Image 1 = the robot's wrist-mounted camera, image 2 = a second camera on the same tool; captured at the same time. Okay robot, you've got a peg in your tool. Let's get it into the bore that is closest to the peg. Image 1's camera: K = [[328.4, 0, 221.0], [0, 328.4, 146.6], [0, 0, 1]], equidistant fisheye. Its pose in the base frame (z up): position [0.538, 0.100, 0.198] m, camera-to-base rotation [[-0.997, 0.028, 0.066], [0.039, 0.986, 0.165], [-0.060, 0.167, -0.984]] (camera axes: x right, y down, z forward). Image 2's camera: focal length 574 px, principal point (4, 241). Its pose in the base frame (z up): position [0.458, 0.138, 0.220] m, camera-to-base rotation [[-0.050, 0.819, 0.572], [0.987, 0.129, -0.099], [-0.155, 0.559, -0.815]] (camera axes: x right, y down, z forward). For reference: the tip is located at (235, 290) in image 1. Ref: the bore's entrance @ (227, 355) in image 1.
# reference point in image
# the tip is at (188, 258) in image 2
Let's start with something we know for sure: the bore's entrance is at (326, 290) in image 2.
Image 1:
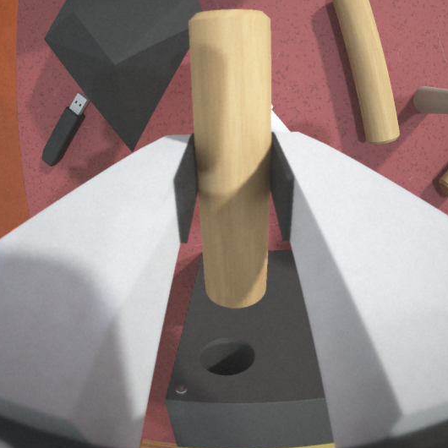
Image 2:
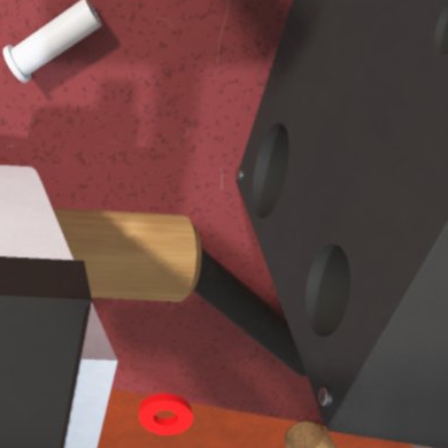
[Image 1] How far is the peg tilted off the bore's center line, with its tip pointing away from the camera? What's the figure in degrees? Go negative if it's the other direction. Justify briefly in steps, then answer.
If it were straight, the peg would be seen about 55° from end-on
It's seen about 47° from end-on
Its rear end leans 55 - 47 = 8° nearer to the camera, so its tip points further from the camera
So: 8

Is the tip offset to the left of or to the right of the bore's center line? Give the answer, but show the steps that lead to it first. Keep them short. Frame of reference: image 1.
Tip at (235, 290), bore at (227, 355)
Gap along the axis ≈ 34.8 mm
Pushed straight in, it lands at (237, 356)
Its miss has a component of 10.2 px to the right
Scale that way ≈ 2.42 px/mm
Offset = 10.2 / 2.42 = 4.2 mm
So: Right
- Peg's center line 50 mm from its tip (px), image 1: (233, 162)
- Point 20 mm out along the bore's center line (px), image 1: (225, 320)
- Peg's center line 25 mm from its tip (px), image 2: (88, 253)
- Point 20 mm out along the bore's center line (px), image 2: (243, 279)
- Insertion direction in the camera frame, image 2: [0.99, 0.13, -0.10]
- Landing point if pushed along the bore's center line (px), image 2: (333, 277)

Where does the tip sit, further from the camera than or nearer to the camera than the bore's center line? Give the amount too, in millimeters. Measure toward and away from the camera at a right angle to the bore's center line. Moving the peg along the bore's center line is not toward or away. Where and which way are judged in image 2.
Nearer, 2.7 mm

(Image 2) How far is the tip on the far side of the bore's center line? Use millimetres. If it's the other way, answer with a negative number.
-2.7

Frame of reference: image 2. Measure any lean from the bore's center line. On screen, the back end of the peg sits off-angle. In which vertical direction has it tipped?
Down
